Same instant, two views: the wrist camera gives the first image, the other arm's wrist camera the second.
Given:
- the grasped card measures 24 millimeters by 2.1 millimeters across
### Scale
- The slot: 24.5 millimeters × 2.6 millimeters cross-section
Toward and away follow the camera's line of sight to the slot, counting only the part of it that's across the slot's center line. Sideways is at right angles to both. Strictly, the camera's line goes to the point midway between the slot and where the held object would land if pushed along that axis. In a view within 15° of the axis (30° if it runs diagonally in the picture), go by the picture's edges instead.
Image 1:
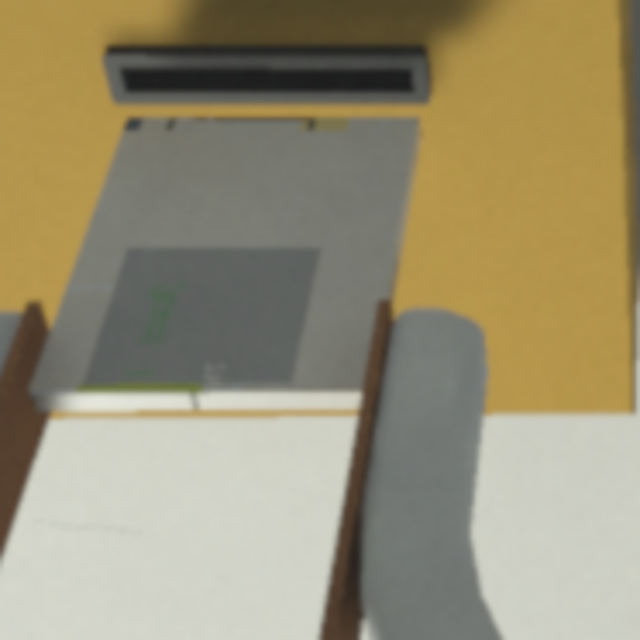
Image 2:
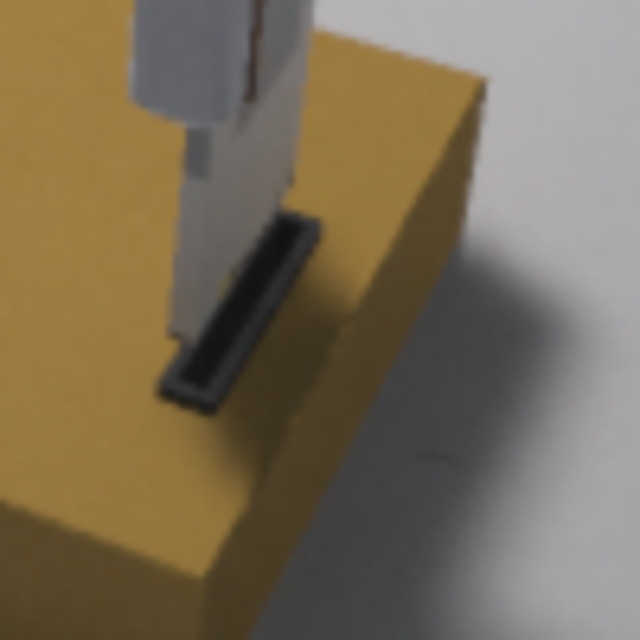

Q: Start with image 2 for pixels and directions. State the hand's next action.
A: Move the grasped card 1.3 mm to the right and 1.0 mm away from the viewer. Then guide it straight in.
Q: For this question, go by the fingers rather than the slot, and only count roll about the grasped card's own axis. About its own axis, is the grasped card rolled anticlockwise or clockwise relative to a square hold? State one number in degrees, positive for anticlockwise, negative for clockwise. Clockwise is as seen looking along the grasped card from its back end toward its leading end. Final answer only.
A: 0.0
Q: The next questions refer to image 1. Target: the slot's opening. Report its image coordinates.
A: (268, 80)
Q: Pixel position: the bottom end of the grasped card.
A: (276, 124)
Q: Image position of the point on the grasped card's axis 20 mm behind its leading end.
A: (233, 286)
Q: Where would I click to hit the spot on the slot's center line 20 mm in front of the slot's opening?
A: (225, 235)
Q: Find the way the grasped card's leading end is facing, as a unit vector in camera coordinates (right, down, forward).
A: [-0.04, -0.65, 0.75]
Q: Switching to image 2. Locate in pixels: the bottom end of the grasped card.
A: (232, 259)
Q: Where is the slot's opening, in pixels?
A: (243, 298)
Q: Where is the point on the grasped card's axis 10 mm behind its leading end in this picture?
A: (242, 163)
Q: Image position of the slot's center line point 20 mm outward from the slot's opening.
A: (264, 108)
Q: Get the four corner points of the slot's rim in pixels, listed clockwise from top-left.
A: (279, 215), (307, 224), (205, 390), (175, 379)
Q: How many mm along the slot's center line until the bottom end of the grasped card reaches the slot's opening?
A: 4.9 mm
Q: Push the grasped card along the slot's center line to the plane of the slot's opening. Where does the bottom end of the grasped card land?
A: (227, 304)
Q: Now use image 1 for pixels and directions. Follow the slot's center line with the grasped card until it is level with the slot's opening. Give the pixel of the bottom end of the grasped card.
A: (285, 89)
